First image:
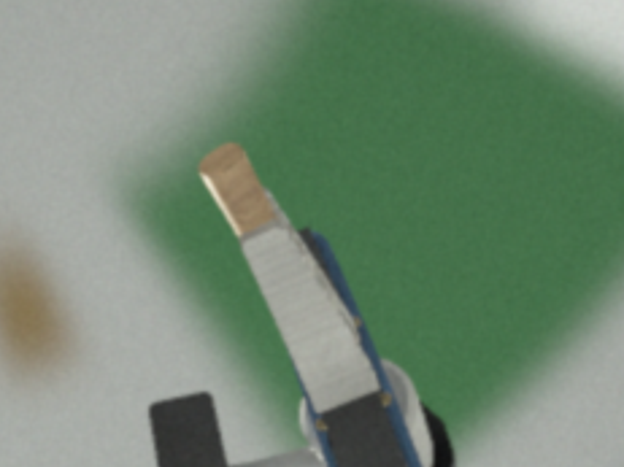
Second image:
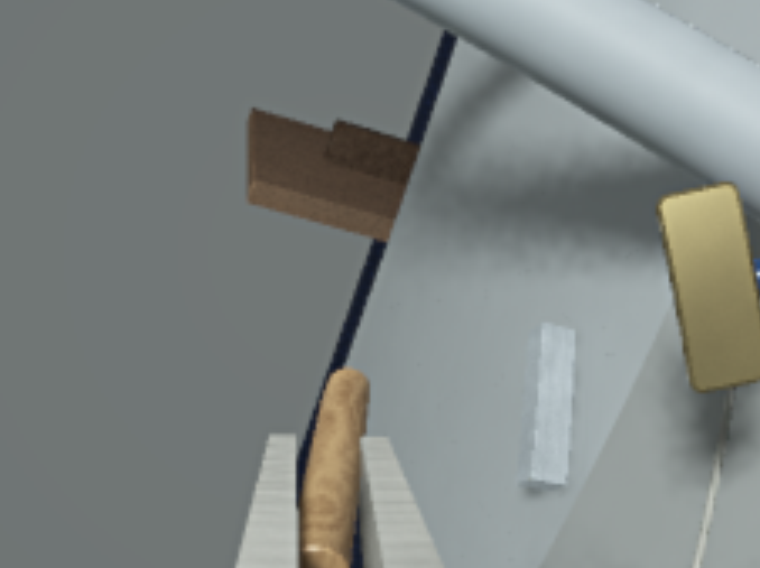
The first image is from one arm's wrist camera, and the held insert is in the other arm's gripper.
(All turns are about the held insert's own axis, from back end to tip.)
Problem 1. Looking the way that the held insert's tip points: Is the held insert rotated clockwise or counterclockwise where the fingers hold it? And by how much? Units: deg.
Clockwise, 15°
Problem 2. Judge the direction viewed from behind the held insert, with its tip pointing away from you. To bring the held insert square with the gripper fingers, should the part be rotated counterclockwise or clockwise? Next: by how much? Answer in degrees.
Counterclockwise, 15°
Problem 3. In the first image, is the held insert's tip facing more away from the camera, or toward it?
Toward
